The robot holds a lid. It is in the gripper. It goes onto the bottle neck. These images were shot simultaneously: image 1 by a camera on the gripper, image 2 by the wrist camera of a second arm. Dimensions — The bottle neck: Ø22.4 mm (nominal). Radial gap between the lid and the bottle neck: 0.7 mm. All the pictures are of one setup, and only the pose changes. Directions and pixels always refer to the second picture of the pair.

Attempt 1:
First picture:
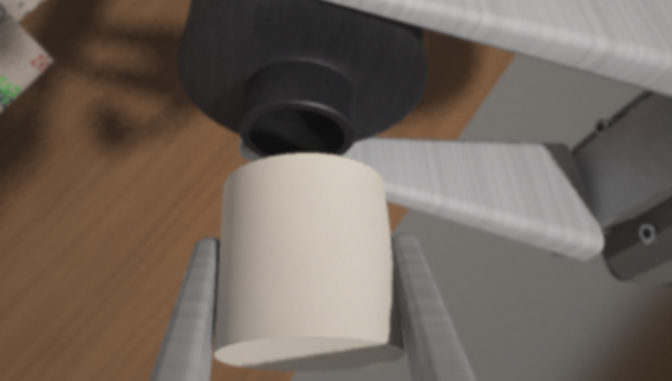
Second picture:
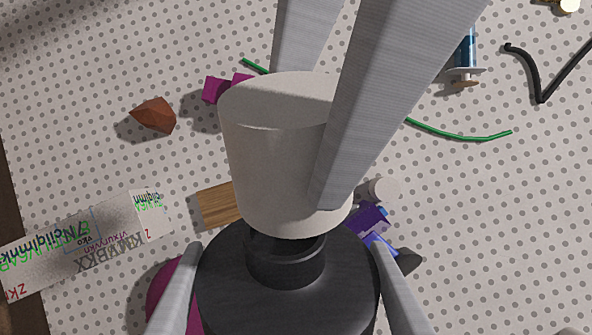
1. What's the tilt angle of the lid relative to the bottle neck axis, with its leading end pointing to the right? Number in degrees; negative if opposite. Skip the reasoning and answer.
3
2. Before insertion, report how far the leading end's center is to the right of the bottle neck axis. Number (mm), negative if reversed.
3
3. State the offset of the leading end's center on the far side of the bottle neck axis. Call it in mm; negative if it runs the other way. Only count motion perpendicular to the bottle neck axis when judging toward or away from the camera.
-1
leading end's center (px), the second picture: (293, 194)
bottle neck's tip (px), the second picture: (284, 229)

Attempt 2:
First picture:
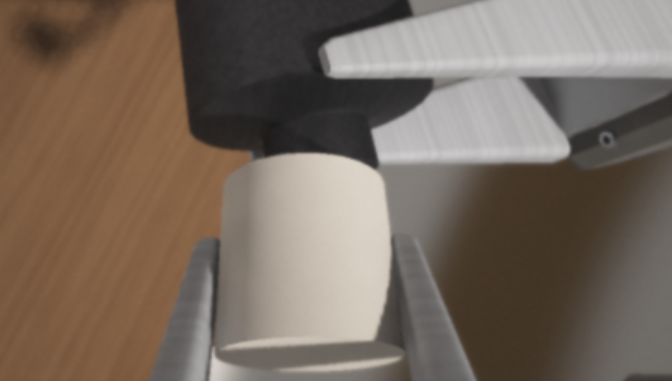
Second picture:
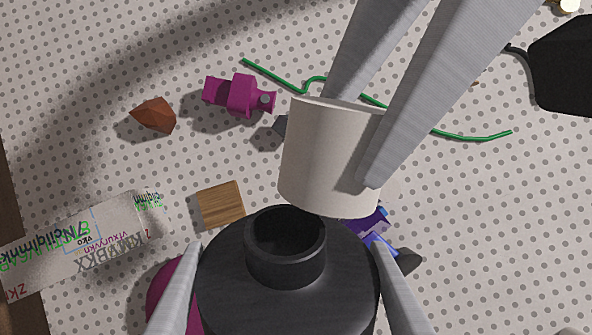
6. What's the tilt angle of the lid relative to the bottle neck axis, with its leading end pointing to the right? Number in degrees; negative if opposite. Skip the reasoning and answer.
-9
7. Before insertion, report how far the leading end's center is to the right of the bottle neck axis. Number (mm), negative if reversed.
11
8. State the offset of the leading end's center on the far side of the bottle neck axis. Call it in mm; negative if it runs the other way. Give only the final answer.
10
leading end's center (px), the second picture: (325, 195)
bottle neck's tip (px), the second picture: (284, 229)

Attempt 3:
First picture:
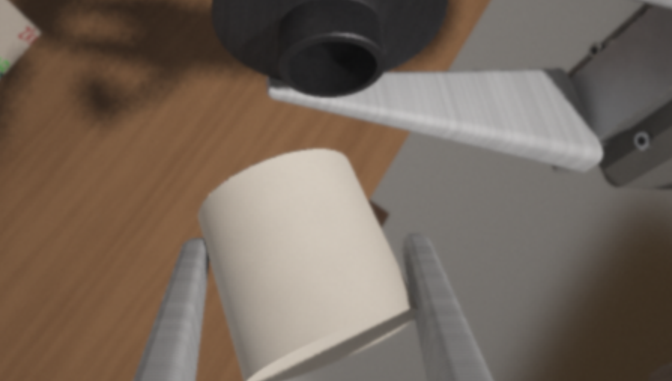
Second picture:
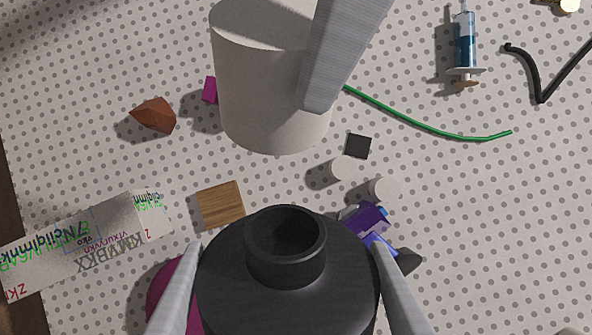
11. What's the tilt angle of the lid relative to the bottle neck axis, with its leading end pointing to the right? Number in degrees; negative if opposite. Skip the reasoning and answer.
-4
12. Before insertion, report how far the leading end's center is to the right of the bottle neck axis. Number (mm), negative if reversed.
-1
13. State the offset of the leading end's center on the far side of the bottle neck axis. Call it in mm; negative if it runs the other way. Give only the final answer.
12
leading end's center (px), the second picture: (275, 116)
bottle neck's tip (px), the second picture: (284, 229)

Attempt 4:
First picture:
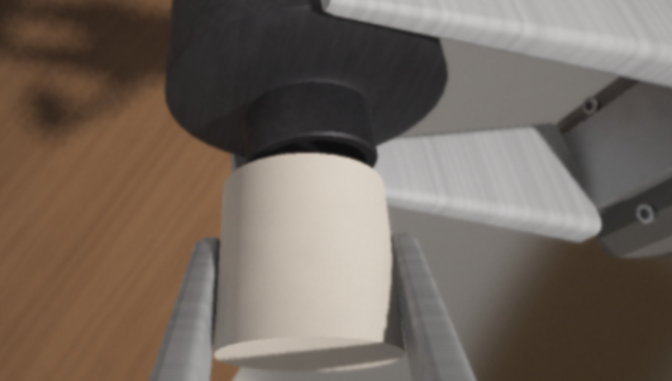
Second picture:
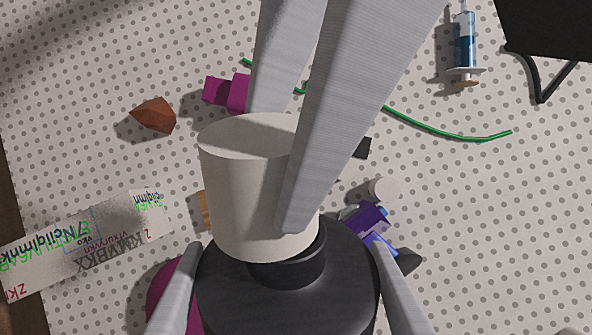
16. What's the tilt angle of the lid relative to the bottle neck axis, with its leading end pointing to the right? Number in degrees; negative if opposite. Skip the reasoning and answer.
0
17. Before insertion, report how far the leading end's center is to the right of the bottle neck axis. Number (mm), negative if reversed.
-5
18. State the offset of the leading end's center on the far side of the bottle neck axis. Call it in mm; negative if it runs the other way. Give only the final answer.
0
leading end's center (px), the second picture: (265, 223)
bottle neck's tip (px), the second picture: (284, 229)
